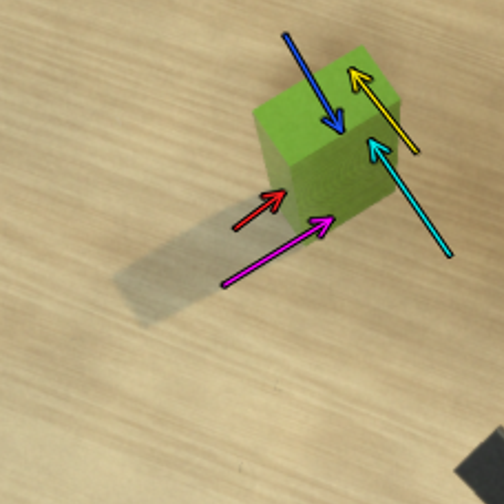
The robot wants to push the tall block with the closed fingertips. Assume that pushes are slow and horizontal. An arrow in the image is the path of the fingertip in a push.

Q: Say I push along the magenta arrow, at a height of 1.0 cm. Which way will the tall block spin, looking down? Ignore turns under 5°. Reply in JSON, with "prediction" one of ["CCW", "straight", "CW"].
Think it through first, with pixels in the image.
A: The push goes from [224, 285] to [330, 219].
In the image, it goes mostly right.
The center of mass is at [331, 154]. Projected to the push's height, it's at [334, 188].
The push's line passes below the center of mass.
Pushing right, below the center of mass, turns it counterclockwise.
Answer: {"prediction": "CCW"}
